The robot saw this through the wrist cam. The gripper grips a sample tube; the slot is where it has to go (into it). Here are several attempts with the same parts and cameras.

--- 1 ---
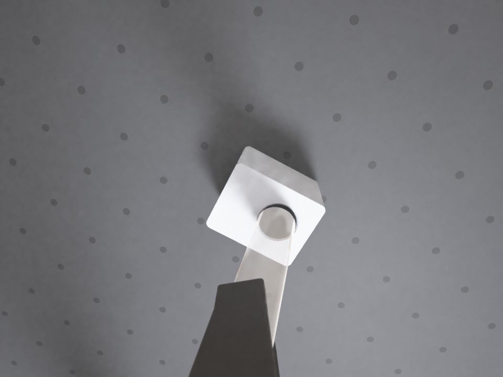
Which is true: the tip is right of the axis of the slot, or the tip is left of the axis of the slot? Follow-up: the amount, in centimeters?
0.07 cm left
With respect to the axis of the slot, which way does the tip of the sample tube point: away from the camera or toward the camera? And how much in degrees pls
7.2° toward
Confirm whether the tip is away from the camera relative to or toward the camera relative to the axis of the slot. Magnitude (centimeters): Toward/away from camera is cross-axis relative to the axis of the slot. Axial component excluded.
0.19 cm toward
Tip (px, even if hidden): (276, 222)
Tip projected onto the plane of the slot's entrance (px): (276, 220)
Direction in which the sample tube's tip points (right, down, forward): [0.21, -0.43, 0.88]

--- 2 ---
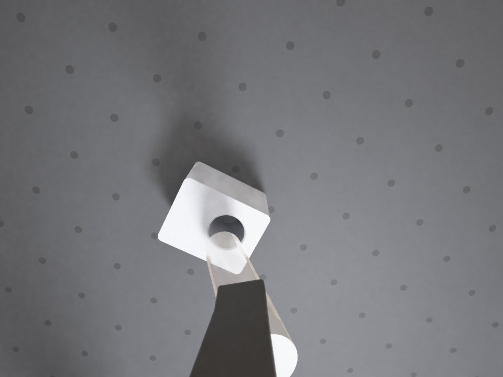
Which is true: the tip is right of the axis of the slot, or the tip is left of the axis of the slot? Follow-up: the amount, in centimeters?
0.11 cm left
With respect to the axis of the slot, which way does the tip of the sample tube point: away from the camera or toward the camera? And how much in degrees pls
4.5° away
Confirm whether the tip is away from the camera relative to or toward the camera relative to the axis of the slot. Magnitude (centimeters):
0.65 cm away
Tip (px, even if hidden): (222, 248)
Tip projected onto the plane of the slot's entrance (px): (223, 240)
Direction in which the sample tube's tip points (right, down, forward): [-0.23, -0.23, 0.94]

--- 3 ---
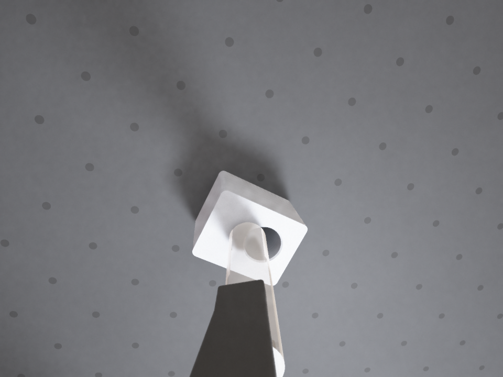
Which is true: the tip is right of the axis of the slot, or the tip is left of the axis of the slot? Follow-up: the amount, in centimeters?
1.01 cm left
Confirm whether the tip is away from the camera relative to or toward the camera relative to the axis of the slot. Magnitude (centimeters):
0.99 cm toward
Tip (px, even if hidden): (247, 238)
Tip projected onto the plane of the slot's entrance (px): (247, 237)
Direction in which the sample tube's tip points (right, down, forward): [-0.03, -0.31, 0.95]

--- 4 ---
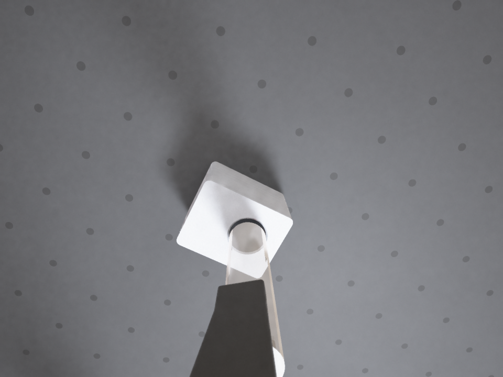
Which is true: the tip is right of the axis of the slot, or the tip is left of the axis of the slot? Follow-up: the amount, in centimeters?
0.00 cm
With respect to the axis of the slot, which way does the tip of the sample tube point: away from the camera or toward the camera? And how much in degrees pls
0.0°
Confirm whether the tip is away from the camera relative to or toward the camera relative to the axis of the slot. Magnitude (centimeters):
0.00 cm
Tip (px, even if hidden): (247, 238)
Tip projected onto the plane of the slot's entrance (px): (247, 236)
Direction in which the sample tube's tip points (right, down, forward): [-0.03, -0.31, 0.95]

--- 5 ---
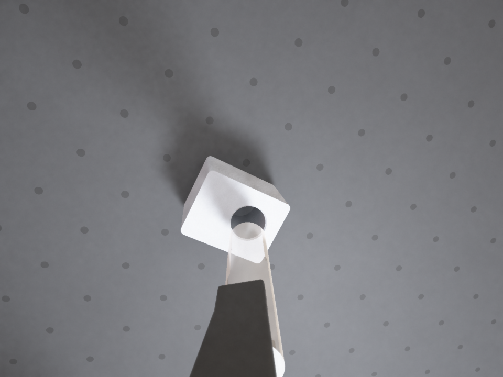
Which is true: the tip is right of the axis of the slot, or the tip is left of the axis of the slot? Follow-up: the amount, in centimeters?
0.44 cm left
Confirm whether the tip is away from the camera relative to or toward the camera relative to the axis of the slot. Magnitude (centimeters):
0.23 cm away
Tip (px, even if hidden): (247, 238)
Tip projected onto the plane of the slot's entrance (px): (243, 227)
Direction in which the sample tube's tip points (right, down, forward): [-0.03, -0.31, 0.95]
